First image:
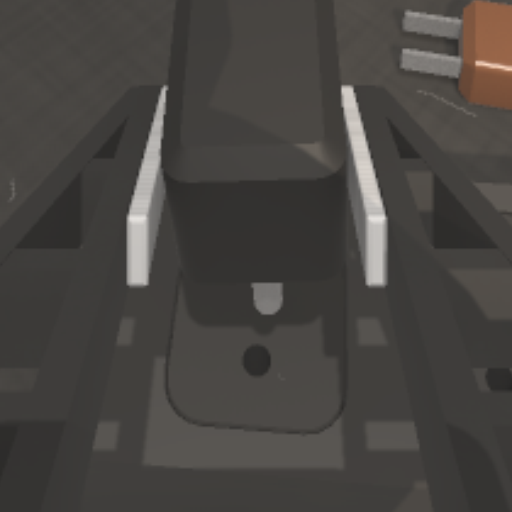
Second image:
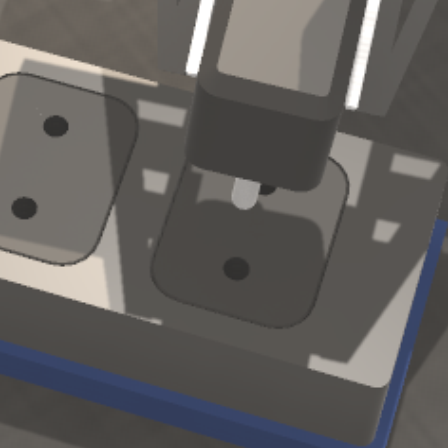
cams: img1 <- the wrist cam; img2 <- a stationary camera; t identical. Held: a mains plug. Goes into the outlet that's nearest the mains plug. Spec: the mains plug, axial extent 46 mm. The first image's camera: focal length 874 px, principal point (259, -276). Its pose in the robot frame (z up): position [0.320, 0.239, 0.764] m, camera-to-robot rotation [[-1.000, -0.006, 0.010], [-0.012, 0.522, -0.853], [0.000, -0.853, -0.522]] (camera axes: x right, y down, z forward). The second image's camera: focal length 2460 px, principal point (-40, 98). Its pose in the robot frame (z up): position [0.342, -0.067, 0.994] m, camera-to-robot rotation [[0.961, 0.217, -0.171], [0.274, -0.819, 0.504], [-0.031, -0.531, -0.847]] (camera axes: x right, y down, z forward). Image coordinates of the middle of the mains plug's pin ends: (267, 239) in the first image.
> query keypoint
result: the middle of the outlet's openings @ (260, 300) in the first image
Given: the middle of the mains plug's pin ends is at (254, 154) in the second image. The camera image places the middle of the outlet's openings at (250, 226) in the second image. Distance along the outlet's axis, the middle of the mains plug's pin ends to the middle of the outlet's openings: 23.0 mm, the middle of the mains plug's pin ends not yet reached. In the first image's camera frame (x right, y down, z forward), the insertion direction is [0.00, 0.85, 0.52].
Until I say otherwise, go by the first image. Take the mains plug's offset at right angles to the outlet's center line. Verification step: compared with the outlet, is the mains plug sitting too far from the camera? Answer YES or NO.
NO

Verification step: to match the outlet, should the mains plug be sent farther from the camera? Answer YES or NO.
YES

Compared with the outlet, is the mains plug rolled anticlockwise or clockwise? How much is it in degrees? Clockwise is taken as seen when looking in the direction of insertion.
Anticlockwise, 4°

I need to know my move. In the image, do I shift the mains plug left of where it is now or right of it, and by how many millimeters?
Left of it, 1.2 mm

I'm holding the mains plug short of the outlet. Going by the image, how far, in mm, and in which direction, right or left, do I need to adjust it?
1.2 mm, left

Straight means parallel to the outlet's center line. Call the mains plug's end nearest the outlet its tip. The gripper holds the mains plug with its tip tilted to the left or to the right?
The tip is tilted to the right.

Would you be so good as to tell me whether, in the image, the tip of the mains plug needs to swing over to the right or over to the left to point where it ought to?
It needs to swing 3° over to the left.

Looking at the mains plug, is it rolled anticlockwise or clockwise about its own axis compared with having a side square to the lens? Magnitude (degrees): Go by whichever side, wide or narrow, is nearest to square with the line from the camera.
Clockwise, 4°

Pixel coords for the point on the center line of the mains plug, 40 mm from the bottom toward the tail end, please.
(254, 82)

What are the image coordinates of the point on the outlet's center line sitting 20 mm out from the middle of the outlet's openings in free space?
(260, 239)

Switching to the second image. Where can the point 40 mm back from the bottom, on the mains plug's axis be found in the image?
(283, 35)

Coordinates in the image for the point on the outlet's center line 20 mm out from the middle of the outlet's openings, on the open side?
(258, 171)

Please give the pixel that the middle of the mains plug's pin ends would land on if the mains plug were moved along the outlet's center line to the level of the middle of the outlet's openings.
(245, 217)

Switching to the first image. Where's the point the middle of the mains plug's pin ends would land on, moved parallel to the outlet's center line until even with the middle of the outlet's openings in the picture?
(267, 309)

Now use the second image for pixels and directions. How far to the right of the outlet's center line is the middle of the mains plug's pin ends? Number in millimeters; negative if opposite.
-1.1

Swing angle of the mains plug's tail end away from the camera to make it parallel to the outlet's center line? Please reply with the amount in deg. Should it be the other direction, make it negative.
+1

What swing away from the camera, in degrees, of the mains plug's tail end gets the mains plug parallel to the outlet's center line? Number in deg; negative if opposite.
+1
